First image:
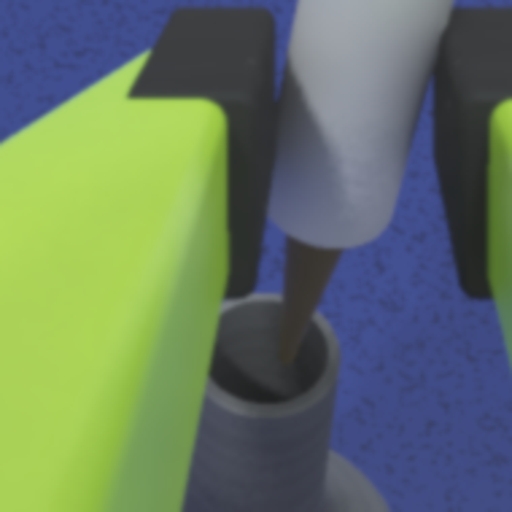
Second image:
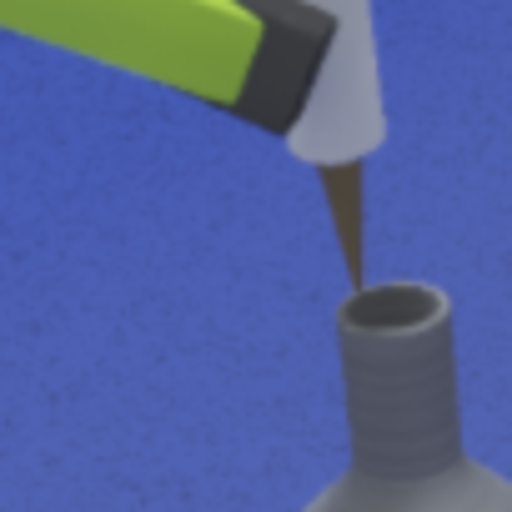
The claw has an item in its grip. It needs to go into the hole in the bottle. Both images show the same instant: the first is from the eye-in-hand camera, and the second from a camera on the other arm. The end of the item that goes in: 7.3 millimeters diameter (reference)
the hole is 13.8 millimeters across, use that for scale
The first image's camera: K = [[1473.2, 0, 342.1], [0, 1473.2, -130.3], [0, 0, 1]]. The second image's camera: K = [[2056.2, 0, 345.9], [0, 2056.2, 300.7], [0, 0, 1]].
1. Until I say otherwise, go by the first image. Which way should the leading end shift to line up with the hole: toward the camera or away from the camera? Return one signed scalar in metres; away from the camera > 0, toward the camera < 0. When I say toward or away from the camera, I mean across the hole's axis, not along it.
0.0041
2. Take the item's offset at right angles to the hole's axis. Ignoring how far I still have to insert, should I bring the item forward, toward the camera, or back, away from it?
I should bring it back.
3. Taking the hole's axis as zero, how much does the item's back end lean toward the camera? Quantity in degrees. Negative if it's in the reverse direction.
0
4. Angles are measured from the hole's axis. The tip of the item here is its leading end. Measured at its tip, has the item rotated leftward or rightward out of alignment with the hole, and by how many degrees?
Leftward, 6°
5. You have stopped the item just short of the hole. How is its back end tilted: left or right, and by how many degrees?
Right, 6°
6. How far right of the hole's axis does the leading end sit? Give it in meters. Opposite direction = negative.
0.0023
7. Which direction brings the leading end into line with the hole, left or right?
left
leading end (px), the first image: (285, 359)
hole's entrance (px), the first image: (264, 350)
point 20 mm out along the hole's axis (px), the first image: (276, 217)
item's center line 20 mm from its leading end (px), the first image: (319, 224)
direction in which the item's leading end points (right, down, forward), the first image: [-0.18, 0.83, 0.53]
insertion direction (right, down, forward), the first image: [-0.09, 0.84, 0.54]
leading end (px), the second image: (358, 288)
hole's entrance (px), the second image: (392, 306)
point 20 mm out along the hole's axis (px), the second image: (379, 177)
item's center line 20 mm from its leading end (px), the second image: (340, 163)
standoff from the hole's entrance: 0.0039 m
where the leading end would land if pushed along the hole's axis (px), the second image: (360, 313)
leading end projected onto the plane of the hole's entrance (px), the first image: (283, 383)
